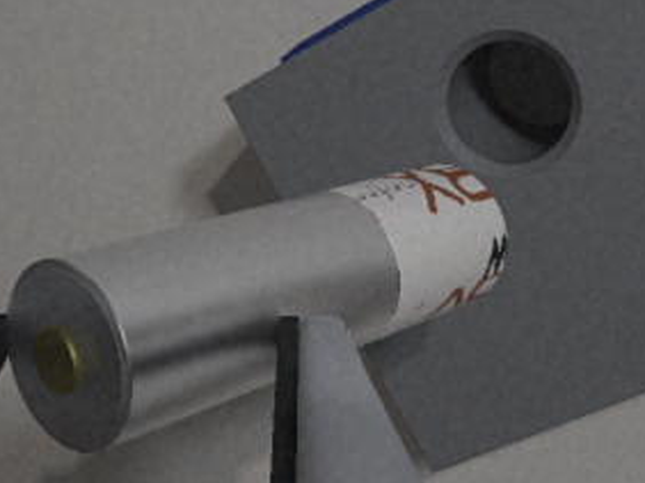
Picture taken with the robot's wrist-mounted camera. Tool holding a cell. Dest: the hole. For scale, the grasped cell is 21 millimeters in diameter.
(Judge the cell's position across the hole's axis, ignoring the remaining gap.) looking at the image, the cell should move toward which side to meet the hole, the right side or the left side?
the right side
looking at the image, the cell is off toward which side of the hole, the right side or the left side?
the left side
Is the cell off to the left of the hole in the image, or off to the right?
It's off to the left.
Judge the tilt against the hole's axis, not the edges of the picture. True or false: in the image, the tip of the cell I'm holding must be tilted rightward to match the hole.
False
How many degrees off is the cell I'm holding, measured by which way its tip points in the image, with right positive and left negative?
21°
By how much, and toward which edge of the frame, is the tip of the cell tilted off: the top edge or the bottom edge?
3° toward the bottom edge
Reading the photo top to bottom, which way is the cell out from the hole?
Toward the bottom
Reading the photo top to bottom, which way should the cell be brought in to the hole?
Toward the top
